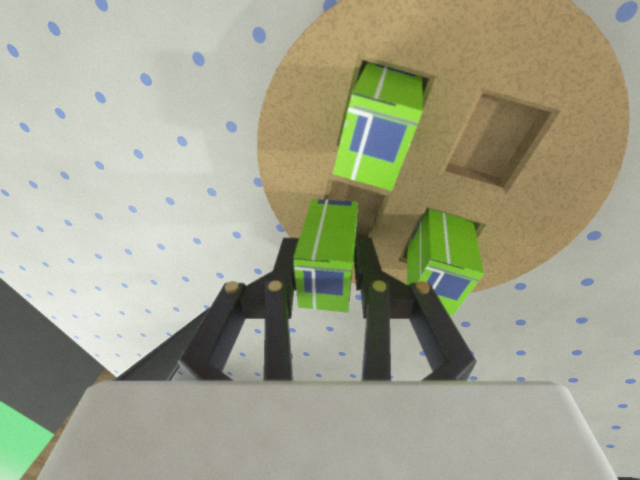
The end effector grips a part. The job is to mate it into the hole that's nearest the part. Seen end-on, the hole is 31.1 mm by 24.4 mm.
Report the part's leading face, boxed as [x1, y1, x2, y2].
[311, 198, 358, 249]

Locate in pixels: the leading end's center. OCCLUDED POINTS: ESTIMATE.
[334, 225]

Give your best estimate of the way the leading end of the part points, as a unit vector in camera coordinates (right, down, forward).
[0.13, -0.62, 0.78]

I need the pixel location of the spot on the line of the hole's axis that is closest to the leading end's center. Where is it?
[348, 223]

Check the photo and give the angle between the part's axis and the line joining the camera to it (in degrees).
37

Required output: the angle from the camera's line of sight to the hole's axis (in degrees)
36

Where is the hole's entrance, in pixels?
[349, 217]

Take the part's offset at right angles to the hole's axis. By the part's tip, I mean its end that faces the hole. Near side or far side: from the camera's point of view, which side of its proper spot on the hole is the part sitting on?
Far side

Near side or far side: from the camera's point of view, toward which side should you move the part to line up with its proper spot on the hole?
Near side

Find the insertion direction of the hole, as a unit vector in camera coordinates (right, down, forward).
[0.21, -0.61, 0.76]

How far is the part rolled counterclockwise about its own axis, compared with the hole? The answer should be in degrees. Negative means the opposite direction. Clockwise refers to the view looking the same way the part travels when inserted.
12

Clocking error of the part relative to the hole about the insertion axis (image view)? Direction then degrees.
CCW 12 deg

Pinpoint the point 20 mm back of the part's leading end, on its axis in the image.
[328, 253]

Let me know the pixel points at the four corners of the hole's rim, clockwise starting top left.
[331, 182], [384, 197], [365, 248], [318, 234]

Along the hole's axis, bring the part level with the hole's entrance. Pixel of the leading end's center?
[336, 219]

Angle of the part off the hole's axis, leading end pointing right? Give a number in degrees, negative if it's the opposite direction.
-5

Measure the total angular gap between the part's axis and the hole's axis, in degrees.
5
